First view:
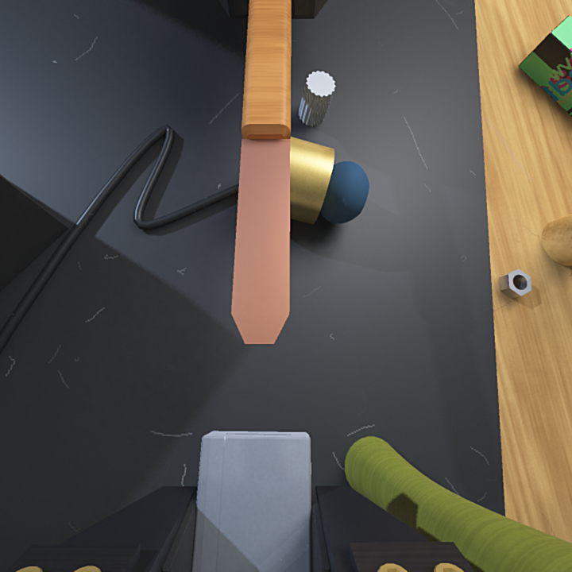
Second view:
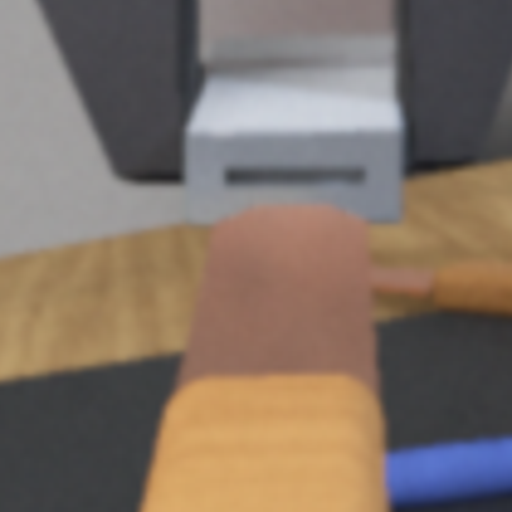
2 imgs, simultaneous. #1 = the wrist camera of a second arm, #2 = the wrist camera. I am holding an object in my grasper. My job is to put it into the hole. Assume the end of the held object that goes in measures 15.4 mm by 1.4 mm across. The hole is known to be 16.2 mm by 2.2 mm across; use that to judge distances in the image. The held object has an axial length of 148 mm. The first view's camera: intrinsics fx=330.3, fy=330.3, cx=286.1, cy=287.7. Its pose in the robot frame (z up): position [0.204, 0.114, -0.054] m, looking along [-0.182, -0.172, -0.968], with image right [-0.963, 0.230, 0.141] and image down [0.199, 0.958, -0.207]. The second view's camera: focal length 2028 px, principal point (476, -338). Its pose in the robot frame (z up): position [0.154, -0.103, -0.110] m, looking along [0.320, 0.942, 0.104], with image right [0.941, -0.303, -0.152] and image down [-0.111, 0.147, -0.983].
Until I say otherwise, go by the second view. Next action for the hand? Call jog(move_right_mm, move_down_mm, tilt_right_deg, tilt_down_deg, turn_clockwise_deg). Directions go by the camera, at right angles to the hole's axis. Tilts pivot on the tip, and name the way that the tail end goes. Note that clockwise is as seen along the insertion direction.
jog(-0.3, 1.8, 0, 0, 0)
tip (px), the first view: (259, 344)
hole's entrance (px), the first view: (258, 434)
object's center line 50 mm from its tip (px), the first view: (264, 179)
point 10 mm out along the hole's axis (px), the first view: (259, 391)
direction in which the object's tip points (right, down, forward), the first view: [-0.01, 0.95, -0.31]
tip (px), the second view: (292, 208)
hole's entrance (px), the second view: (294, 177)
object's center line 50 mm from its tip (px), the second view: (279, 366)
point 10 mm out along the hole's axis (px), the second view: (292, 198)
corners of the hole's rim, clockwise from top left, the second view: (224, 169), (365, 167), (364, 186), (224, 188)
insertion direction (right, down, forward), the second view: [-0.07, 0.02, 1.00]
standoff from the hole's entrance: 22 mm
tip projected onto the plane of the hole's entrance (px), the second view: (297, 162)
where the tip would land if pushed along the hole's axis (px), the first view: (256, 434)
